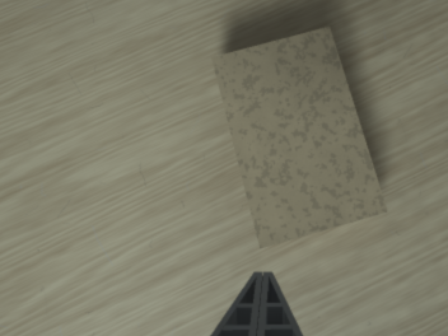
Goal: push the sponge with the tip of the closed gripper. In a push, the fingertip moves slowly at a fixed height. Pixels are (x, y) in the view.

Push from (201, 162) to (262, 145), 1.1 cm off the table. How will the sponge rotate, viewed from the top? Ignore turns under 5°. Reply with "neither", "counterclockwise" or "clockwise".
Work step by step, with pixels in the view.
In the view, it goes mostly right.
The center of mass is at (295, 135).
The push's line passes through the center of mass.
Pushing right, through the center of mass, slides it with almost no turn.
Answer: neither
